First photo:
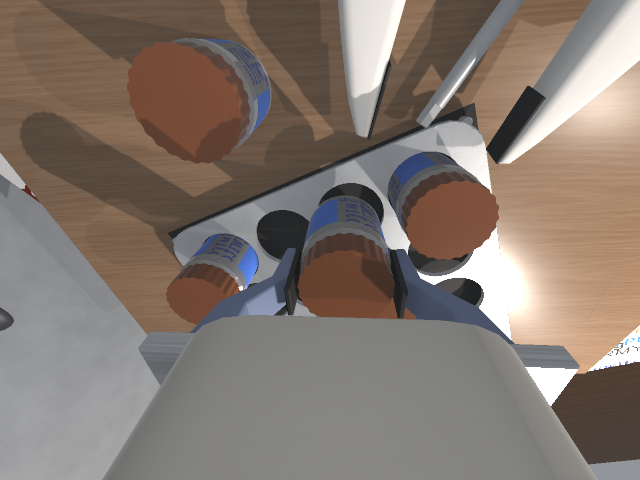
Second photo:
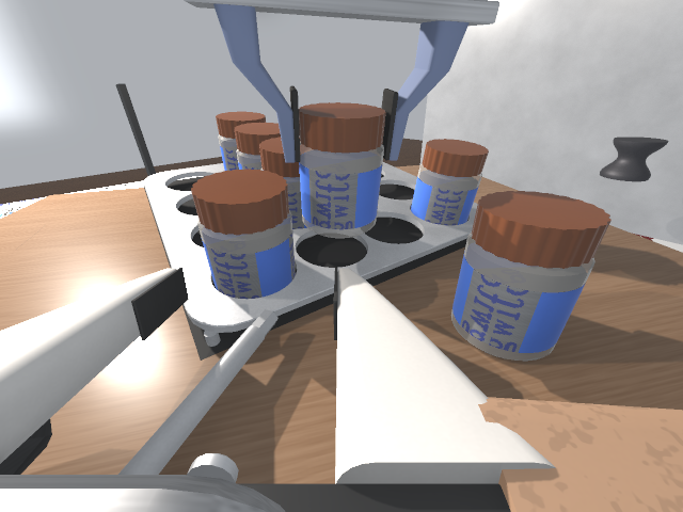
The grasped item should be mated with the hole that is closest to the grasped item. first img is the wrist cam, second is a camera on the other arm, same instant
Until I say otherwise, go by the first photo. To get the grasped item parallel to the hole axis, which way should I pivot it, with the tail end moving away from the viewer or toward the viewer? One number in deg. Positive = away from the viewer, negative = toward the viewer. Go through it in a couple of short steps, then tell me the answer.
If it were straight, the grasped item would be seen about 27° from end-on
It's seen about 27° from end-on
Its tail end leans 27 - 27 = 0°
Final answer: 0

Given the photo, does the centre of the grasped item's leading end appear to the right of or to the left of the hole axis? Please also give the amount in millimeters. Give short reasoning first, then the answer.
Leading end at (344, 227), hole at (350, 215)
Gap along the axis ≈ 14.7 mm
Pushed straight in, it lands at (344, 215)
Its miss has a component of 5.9 px to the left
Scale that way ≈ 1.71 px/mm
Offset = 5.9 / 1.71 = 3.5 mm
Final answer: 3.5 mm left
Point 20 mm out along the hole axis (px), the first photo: (350, 231)
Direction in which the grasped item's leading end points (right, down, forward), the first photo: [0.05, -0.50, 0.86]
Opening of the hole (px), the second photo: (331, 245)
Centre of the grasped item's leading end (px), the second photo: (339, 221)
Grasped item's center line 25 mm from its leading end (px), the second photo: (340, 172)
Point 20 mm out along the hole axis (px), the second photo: (332, 212)
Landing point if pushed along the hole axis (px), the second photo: (338, 245)

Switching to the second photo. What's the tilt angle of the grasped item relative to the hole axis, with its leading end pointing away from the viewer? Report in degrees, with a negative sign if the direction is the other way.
0
